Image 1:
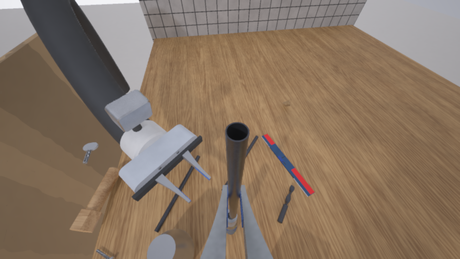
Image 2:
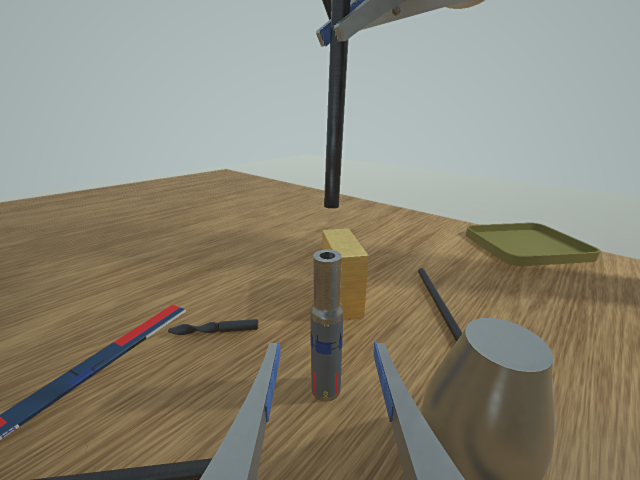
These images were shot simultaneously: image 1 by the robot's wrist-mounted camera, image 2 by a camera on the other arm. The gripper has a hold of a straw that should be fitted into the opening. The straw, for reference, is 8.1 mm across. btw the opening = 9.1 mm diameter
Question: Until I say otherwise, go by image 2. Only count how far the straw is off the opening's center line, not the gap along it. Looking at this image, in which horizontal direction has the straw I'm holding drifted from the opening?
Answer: To the right.
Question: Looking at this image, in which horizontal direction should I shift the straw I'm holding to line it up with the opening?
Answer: To the left.
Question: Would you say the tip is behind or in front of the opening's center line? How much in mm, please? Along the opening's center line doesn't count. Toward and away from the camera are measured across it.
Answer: behind, 4.2 mm
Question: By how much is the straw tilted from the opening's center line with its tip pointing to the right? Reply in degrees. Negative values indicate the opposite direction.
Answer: -1.8
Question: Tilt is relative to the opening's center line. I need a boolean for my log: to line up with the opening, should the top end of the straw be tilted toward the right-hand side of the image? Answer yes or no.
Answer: no
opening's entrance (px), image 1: (230, 215)
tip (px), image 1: (232, 214)
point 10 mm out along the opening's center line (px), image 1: (231, 213)
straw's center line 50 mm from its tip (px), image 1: (233, 204)
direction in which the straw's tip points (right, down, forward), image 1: [0.01, 0.60, 0.80]
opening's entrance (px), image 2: (327, 255)
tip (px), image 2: (331, 206)
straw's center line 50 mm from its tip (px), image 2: (336, 104)
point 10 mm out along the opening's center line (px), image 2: (327, 239)
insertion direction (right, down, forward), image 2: [0.00, 0.92, 0.40]
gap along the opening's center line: 27.5 mm
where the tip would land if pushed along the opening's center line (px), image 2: (330, 252)
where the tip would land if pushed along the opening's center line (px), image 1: (232, 219)
